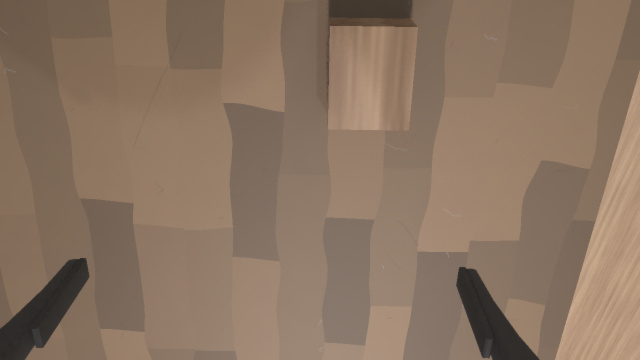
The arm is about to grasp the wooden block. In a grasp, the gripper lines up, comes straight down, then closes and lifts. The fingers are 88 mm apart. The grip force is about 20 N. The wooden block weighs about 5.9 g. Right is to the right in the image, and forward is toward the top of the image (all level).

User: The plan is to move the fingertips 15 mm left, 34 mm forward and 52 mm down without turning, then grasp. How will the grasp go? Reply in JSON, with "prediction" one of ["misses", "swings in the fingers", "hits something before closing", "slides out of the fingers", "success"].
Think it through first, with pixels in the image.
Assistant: Open fingertips: (84, 70) and (379, 78)
Their height above the table: 4 mm
Way in: a finger hits the wooden block at (388, 78).
Answer: {"prediction": "hits something before closing"}
